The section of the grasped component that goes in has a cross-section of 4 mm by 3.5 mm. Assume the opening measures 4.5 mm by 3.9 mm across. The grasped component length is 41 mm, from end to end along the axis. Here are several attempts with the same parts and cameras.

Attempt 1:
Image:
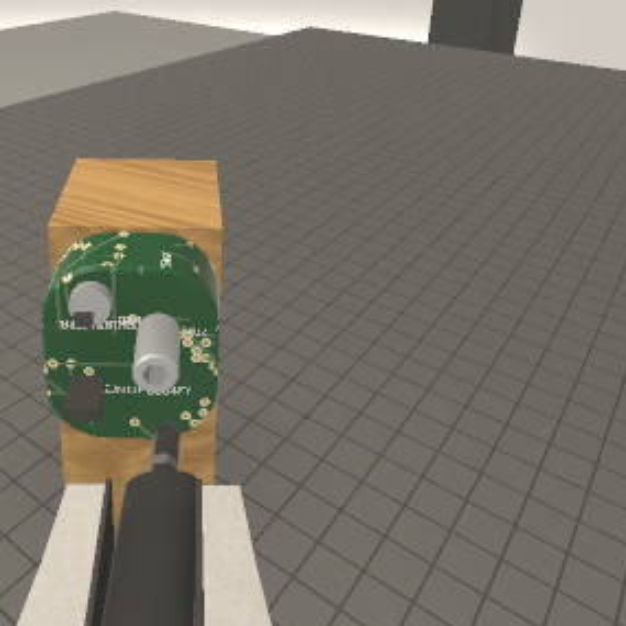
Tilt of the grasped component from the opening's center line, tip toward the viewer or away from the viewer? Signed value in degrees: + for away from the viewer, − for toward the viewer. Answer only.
-2.4

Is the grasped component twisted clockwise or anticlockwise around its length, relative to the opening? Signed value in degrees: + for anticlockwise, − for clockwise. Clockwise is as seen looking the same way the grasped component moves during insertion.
13.0

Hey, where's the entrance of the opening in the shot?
(155, 375)

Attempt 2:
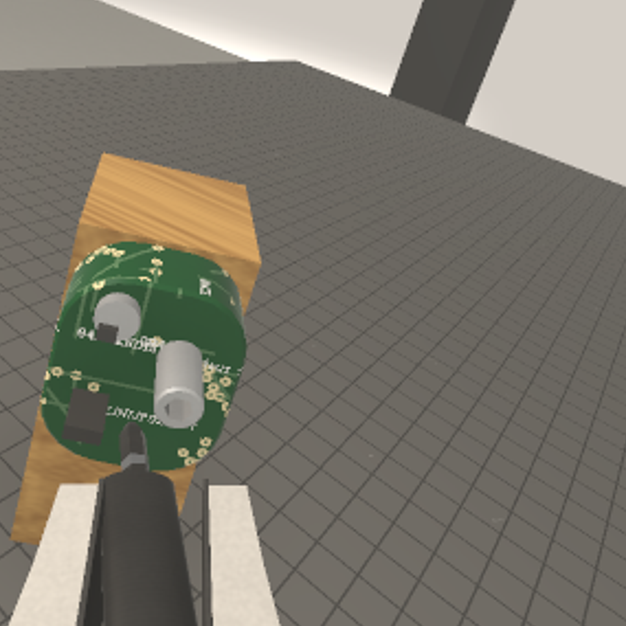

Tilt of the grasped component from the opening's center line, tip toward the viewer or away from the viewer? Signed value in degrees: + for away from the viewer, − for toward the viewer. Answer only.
-1.7

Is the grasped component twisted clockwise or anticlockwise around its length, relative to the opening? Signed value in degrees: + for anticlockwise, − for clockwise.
0.8

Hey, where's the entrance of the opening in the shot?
(178, 409)

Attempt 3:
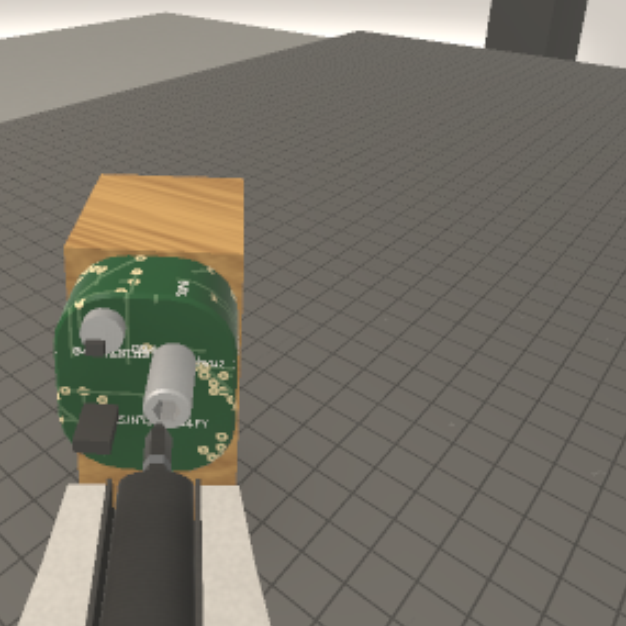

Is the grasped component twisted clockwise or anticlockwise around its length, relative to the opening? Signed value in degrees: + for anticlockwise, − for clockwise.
0.0

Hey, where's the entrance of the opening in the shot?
(166, 410)

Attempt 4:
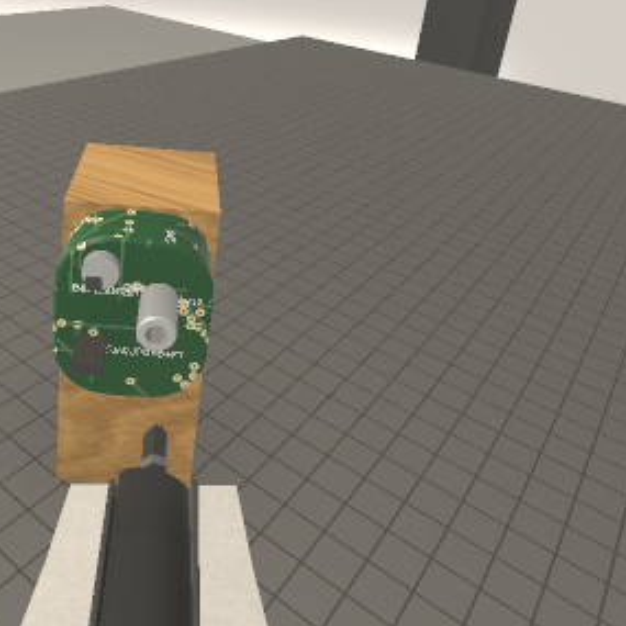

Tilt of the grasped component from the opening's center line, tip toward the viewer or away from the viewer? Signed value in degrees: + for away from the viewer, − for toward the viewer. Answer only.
1.0

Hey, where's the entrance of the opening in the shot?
(156, 335)
